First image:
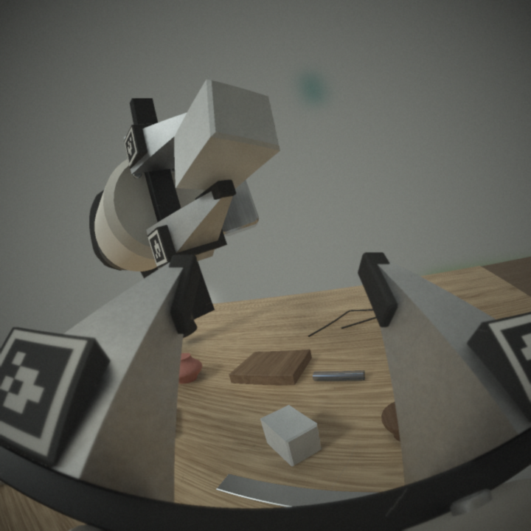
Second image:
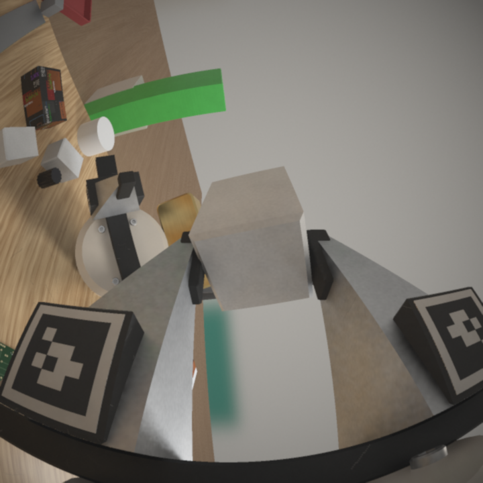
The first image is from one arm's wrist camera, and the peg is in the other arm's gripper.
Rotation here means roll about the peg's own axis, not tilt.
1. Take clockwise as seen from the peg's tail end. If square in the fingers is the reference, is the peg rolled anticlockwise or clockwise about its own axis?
Anticlockwise

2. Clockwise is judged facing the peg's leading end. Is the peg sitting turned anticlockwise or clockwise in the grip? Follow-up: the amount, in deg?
Clockwise, 14 degrees

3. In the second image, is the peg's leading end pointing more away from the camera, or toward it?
Away

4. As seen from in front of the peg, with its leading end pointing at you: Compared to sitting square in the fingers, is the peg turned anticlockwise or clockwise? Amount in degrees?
Clockwise, 14 degrees

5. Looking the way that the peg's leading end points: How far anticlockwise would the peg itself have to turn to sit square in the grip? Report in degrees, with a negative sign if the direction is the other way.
-14
